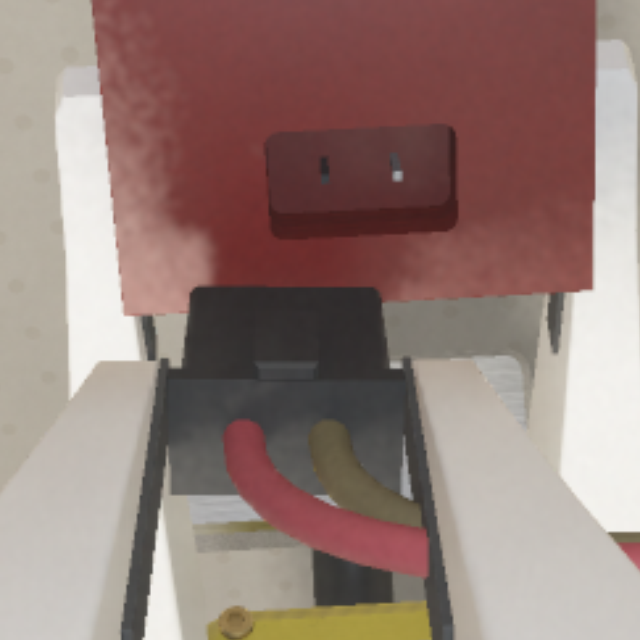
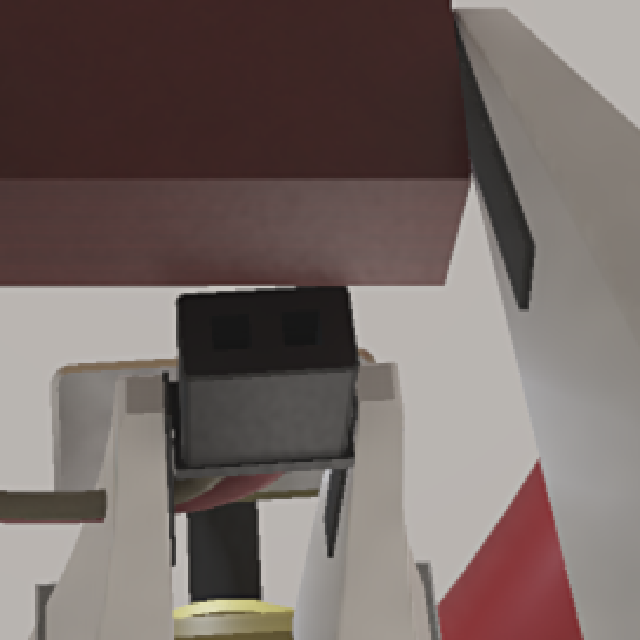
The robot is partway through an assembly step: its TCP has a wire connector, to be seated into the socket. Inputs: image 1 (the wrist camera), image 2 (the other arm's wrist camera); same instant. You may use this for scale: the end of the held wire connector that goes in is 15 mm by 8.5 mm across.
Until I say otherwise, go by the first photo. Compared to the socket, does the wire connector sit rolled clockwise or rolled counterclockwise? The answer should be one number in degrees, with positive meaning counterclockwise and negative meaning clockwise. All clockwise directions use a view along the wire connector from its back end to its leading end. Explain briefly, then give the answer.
Across its leading end, its midline runs from (190, 334) to (379, 335)
Matched to the socket, that would run from (191, 340) to (379, 330)
So it's rolled about 4° clockwise
=> -4

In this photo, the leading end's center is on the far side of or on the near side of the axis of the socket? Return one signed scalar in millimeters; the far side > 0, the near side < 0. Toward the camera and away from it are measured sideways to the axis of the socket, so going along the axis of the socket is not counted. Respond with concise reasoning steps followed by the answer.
The first photo: leading end at (285, 335), socket at (362, 182)
The second photo: leading end at (266, 330), socket at (184, 175)
Let g be the gap along the axis, d the offset away from the first photo's camera, and s the offset to the right in the first photo
s ≈ -7.2 mm
In the first photo it looks 10.9 mm out along the axis: 0.28 g + 0.96 d + 0.08 s = 10.9
In the second photo it looks 13.2 mm out along the axis: 0.54 g + 0.84 d - 0.03 s = 13.2
Solving: g = 10.0 mm, d = 9.0 mm
=> 9.0

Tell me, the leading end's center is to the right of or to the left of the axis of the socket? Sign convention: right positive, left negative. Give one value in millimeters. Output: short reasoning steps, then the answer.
Leading end at (285, 335), socket at (362, 182)
Gap along the axis ≈ 9.8 mm
Pushed straight in, it lands at (284, 294)
Its miss has a component of 86.4 px left
Scale that way ≈ 12.01 px/mm
Offset = 86.4 / 12.01 = 7.2 mm
=> -7.2

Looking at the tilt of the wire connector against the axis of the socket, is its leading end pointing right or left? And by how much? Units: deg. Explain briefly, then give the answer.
Leading end at (285, 335)
10 mm back along its center line: (285, 386)
If it were straight, that would be at (286, 382)
The difference has a component of 0.9 px left
At about 13.41 px/mm, that's 0.9 / 13.41 = 0.1 mm
Its back end leans asin(0.1 / 10) = 1° that way, so its leading end points right
=> 1 deg right
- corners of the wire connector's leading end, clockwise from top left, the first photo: (189, 284), (381, 285), (378, 384), (191, 383)
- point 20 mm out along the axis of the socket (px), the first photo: (374, 259)
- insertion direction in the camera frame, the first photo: [-0.05, -0.42, 0.91]
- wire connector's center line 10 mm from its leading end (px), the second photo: (263, 384)
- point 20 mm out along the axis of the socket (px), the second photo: (185, 290)
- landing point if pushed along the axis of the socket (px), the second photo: (271, 273)

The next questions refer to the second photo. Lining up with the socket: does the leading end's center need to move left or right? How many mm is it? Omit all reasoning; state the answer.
7.3 mm left

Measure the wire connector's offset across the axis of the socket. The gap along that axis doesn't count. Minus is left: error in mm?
7.3 mm

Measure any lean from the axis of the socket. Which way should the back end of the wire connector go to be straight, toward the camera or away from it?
Away from the camera, by 2°.
